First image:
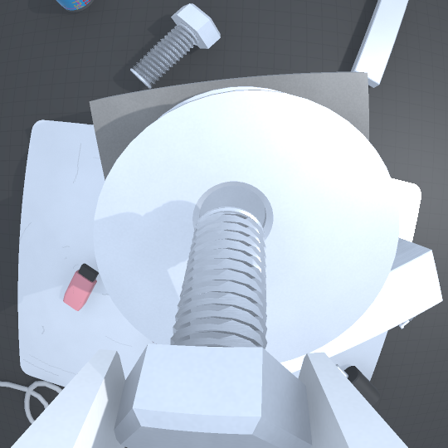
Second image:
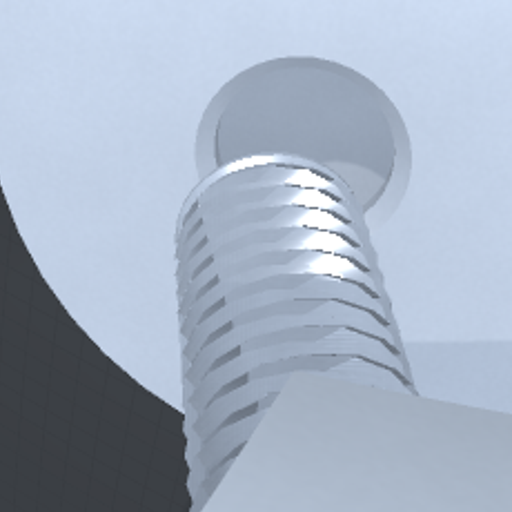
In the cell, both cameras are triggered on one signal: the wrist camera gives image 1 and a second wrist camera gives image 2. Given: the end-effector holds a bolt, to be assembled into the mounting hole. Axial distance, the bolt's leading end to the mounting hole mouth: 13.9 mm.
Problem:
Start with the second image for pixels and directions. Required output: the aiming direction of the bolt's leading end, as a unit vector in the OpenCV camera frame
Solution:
[-0.18, -0.56, 0.81]
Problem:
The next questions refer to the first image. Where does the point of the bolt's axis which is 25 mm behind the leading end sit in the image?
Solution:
(222, 304)
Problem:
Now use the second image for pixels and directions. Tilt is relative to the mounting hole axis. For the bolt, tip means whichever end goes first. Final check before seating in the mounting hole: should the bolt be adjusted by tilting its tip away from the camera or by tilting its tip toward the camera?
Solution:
It should be adjusted by tilting its tip 6° away from the camera.
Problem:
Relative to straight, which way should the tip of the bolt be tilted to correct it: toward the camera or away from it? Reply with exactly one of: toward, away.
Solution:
away
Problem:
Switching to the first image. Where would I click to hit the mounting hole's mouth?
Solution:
(233, 220)
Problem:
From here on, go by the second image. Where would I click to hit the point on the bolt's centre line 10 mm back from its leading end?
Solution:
(279, 289)
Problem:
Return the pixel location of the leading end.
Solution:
(268, 226)
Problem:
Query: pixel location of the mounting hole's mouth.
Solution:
(302, 160)
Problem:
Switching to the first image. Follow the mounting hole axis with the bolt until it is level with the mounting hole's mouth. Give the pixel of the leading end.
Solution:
(227, 214)
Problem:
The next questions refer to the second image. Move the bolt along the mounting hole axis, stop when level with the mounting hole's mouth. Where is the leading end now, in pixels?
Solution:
(282, 168)
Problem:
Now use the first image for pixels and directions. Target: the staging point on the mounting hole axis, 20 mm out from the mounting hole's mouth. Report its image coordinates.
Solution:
(236, 250)
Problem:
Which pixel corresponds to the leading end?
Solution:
(229, 233)
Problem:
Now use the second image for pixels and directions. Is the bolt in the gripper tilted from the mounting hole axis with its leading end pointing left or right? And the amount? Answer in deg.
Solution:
left, 14°
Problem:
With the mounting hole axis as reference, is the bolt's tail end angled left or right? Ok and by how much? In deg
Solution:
right, 14°
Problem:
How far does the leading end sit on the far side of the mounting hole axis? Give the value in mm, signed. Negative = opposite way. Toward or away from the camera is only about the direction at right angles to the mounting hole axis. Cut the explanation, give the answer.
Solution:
+1.7
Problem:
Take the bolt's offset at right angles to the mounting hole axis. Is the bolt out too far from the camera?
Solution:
Yes
